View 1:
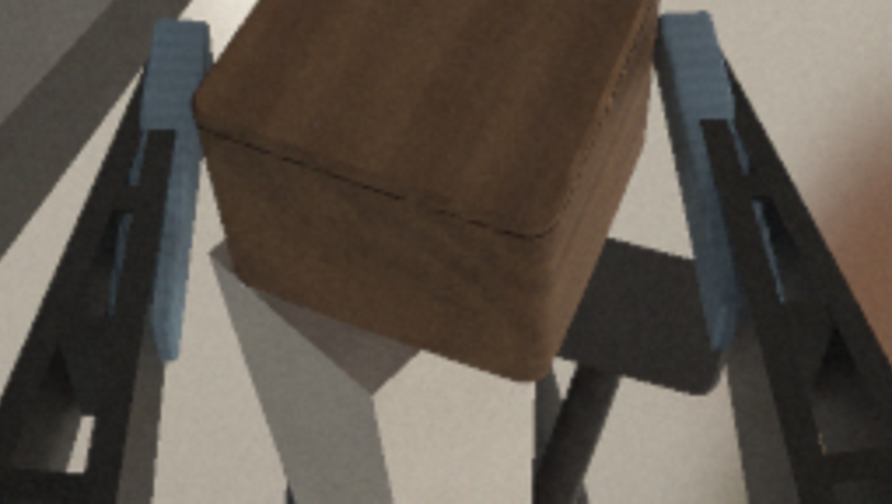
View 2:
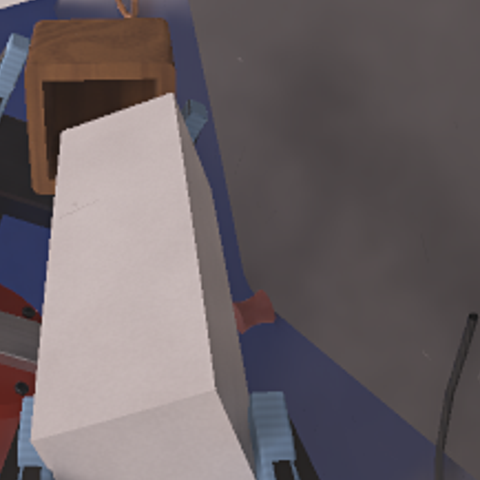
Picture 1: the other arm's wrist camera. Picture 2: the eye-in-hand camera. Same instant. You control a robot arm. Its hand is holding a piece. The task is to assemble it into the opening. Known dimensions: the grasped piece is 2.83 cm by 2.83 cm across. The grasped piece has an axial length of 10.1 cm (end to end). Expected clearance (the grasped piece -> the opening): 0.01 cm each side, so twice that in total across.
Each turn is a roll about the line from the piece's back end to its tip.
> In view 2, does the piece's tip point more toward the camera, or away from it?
Away

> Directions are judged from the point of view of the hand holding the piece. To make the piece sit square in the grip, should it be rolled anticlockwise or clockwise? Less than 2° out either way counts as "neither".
Clockwise

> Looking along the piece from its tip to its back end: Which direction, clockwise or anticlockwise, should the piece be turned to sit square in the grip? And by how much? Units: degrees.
Anticlockwise, 20°
